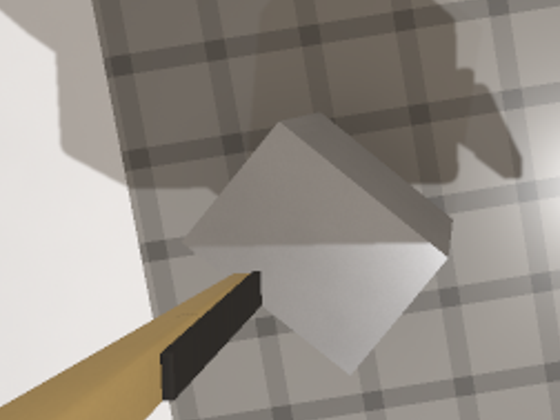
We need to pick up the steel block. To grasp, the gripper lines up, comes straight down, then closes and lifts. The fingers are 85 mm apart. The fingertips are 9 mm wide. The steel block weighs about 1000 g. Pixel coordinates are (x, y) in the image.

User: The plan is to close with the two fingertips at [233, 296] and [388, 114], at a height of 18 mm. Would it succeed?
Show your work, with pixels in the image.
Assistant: Way in: clear.
The fingers overlap it by 23 mm from their tips.
Width at the pads: 47 mm
Once gripped, the pads press on it head-on.
Weight: about 1000 g
Center of mass: [333, 229], 11 mm horizontally from the middle of where it's gripped
The pads can hold that.
Answer: Yes
